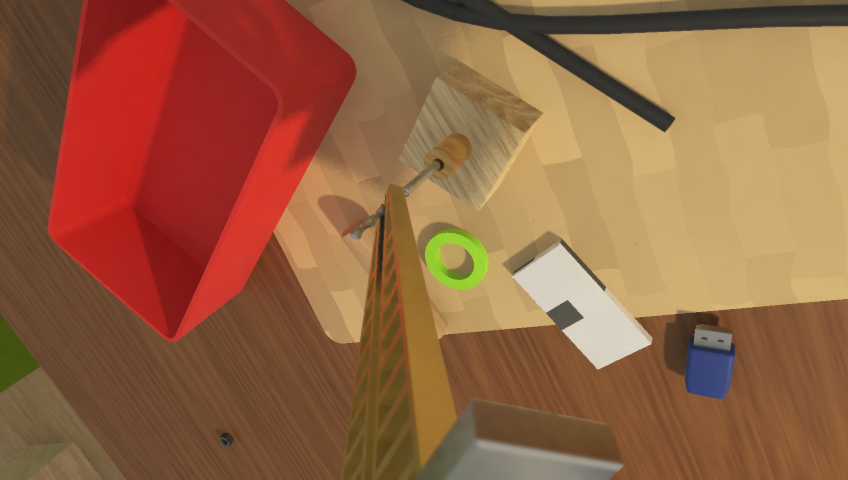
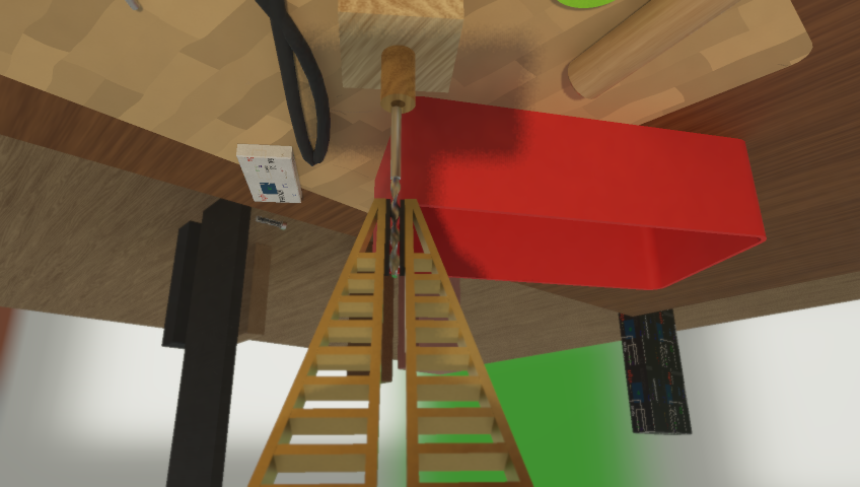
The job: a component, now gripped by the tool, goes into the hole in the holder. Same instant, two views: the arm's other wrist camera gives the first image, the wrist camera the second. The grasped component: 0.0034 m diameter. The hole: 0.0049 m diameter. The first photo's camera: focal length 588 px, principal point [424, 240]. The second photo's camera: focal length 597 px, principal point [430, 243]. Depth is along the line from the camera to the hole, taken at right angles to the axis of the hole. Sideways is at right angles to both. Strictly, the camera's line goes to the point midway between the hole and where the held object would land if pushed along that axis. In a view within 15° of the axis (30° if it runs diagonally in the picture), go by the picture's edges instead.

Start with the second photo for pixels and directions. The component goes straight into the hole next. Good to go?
Yes. It's lined up and straight, so guide it straight in.
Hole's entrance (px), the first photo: [438, 164]
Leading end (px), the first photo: [436, 164]
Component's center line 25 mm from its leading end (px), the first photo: [406, 190]
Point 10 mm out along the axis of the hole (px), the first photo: [427, 174]
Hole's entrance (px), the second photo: [398, 104]
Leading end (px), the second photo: [396, 108]
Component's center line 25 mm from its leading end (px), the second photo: [395, 174]
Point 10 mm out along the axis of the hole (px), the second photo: [397, 129]
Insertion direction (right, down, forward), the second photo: [-0.01, -0.94, 0.35]
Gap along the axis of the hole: 1.5 mm
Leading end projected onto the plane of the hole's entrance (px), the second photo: [396, 104]
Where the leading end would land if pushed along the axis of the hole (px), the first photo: [438, 163]
